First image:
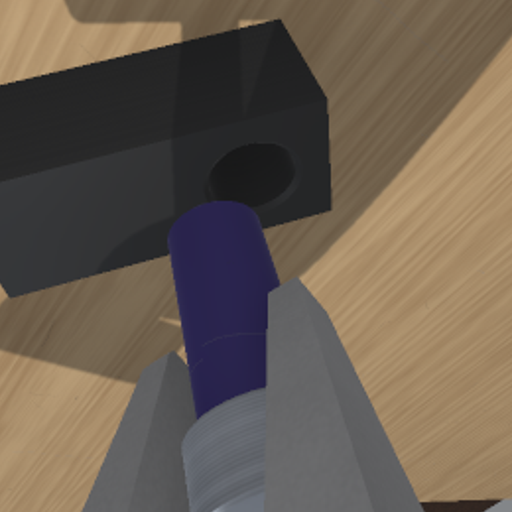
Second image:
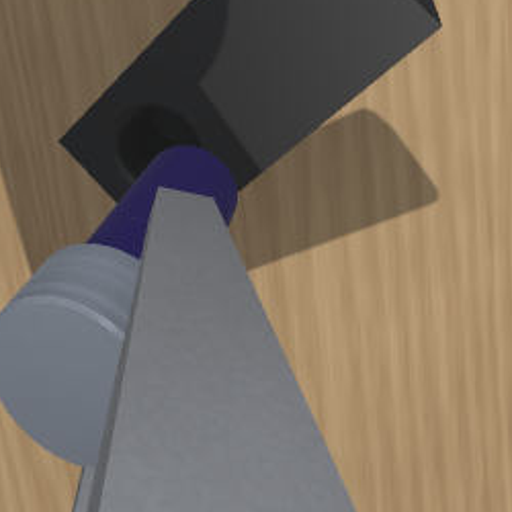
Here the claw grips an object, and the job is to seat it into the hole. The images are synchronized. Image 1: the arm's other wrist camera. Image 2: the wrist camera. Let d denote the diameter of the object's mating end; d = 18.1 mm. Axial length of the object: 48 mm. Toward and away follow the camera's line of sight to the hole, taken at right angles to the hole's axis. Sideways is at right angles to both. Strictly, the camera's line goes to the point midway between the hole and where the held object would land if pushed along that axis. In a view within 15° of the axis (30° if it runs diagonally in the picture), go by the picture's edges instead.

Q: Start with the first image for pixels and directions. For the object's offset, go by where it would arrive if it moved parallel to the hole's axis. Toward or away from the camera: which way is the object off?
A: Toward the camera
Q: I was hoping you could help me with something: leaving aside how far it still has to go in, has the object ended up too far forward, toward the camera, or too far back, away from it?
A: forward
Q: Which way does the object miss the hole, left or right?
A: left
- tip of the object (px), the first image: [213, 229]
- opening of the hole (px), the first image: [253, 180]
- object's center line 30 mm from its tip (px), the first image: [250, 380]
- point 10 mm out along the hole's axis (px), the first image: [265, 213]
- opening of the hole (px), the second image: [156, 151]
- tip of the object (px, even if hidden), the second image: [192, 187]
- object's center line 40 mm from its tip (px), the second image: [98, 338]
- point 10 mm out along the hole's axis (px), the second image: [139, 171]
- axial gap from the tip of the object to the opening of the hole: 17.4 mm
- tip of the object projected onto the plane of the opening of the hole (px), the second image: [216, 148]
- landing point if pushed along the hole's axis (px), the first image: [198, 168]
